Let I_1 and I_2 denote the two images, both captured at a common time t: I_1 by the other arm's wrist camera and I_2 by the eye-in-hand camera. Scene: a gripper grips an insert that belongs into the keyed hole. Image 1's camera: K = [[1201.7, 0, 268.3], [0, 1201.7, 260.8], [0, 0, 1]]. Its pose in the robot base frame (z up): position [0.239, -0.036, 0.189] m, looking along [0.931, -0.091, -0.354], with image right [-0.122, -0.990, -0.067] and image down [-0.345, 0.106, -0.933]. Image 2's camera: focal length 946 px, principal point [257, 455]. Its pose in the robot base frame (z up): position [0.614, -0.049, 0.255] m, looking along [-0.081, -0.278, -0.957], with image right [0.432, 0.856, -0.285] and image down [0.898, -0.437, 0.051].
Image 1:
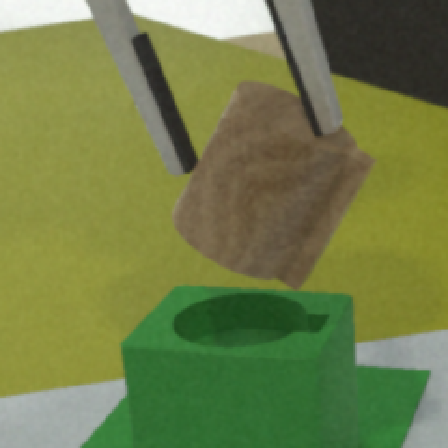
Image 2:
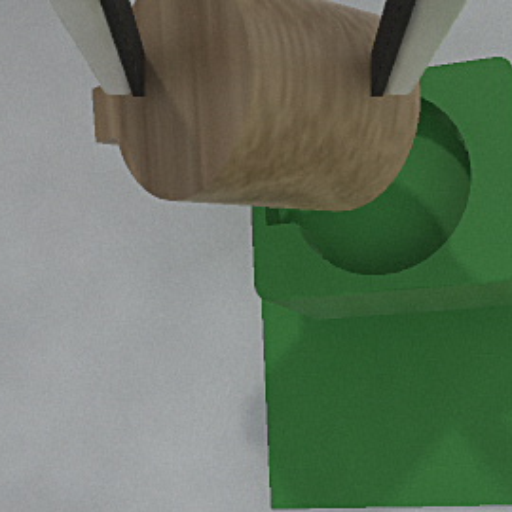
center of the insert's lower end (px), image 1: [230, 240]
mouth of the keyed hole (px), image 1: [239, 318]
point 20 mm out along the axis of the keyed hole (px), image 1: [234, 253]
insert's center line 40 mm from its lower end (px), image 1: [297, 116]
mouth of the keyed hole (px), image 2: [377, 183]
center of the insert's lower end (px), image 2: [344, 113]
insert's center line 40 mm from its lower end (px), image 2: [175, 85]
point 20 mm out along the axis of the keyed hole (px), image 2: [361, 160]
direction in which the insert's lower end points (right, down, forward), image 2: [0.73, -0.13, 0.67]
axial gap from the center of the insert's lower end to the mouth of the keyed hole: 27 mm
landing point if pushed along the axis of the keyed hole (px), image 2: [368, 150]
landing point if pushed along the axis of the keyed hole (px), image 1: [237, 329]

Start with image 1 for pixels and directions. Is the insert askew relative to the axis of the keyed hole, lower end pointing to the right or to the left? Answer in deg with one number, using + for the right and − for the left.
-30.4

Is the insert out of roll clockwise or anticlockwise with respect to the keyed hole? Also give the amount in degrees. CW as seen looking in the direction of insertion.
clockwise, 2.3°

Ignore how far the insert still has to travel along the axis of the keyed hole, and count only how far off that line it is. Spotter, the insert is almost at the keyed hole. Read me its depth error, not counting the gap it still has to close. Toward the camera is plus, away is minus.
+7 mm

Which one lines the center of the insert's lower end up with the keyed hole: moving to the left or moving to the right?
right

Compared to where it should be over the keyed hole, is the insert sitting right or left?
left

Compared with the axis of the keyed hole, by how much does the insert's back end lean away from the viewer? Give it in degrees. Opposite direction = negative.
-7.5
